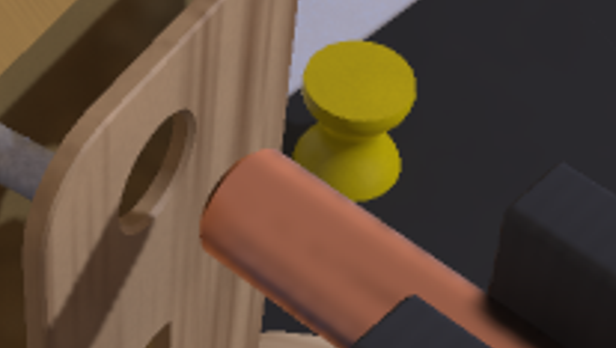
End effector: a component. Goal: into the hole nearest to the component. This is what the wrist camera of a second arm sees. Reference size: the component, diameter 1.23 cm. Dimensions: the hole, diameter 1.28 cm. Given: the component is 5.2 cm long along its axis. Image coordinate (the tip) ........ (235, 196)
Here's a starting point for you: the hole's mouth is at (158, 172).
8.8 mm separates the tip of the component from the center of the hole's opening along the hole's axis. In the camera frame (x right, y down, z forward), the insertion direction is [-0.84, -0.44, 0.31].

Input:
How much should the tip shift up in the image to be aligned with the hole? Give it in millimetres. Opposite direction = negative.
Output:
-1
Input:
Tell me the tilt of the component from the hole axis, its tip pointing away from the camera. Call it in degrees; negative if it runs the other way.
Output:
8.2
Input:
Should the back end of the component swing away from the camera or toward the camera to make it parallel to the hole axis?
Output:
away
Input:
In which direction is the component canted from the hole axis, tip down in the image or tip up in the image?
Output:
up
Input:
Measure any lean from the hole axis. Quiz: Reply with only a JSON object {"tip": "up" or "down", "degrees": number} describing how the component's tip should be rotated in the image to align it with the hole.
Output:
{"tip": "down", "degrees": 7.3}
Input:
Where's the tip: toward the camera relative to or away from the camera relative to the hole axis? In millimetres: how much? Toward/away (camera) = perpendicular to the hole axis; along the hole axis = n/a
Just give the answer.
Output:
toward, 1 mm
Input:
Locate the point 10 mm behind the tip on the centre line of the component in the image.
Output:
(312, 251)
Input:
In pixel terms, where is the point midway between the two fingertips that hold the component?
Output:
(444, 326)
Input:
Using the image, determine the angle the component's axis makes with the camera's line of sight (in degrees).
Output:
64.0°
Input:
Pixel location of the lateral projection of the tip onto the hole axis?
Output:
(231, 210)
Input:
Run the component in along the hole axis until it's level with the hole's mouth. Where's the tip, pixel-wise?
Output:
(161, 158)
